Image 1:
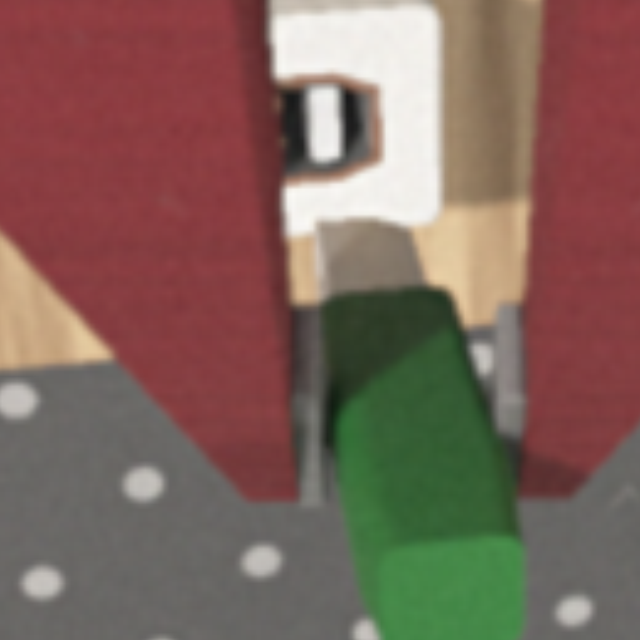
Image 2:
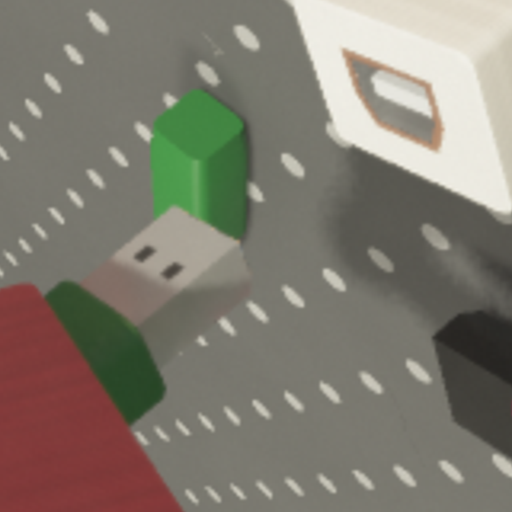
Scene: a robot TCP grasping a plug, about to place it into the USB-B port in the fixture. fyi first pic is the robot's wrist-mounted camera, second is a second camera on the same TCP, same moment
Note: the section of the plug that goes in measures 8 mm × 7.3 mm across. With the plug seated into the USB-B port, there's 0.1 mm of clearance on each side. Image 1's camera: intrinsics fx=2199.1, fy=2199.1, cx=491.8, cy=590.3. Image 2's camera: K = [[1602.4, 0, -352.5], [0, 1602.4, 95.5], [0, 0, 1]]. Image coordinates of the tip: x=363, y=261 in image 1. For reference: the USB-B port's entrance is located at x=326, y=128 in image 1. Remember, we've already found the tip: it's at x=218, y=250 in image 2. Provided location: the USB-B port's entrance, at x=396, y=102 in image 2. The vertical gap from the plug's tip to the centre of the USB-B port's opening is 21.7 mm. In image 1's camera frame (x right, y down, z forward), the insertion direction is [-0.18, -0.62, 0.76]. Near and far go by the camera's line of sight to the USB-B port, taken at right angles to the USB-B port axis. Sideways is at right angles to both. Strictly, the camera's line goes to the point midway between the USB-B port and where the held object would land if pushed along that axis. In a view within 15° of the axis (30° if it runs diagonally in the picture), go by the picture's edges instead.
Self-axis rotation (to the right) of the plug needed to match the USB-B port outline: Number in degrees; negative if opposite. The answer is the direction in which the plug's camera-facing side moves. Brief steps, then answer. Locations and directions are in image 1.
Across its tip, its midline runs from x=315, y=265 to x=411, y=257
Matched to the USB-B port, that would run from x=315, y=265 to x=411, y=257
So it's rolled about 0°
So: 0
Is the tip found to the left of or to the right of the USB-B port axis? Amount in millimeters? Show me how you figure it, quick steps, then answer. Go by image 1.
Tip at x=363, y=261, USB-B port at x=326, y=128
Gap along the axis ≈ 21.7 mm
Pushed straight in, it lands at x=327, y=128
Its miss has a component of 1.2 px to the right
Scale that way ≈ 12.01 px/mm
Offset = 1.2 / 12.01 = 0.1 mm
So: 0.1 mm right
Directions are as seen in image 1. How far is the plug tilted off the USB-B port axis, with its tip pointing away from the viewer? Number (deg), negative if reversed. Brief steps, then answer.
If it were straight, the plug would be seen about 31° from end-on
It's seen about 31° from end-on
Its rear end leans 31 - 31 = 0°
So: 0
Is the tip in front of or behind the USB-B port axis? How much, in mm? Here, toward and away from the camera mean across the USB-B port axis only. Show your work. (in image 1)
Image 1: tip at x=363, y=261, USB-B port at x=326, y=128
Image 2: tip at x=218, y=250, USB-B port at x=396, y=102
Let g be the gap along the axis, d the offset away from image 1's camera, and s the offset to the right in image 1
s ≈ 0.1 mm
In image 1 it looks 10.2 mm out along the axis: 0.47 g + 0.88 d = 10.2
In image 2 it looks 19.3 mm out along the axis: 0.89 g + 0.37 d + 0.27 s = 19.3
Solving: g = 21.6 mm, d = 0.0 mm
So: 0.0 mm
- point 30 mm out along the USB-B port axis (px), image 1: x=377, y=319
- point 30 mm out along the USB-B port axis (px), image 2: x=148, y=308
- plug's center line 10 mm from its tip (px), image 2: x=134, y=320
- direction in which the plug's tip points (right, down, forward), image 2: [0.79, -0.60, 0.14]
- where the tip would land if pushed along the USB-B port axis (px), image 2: x=396, y=103
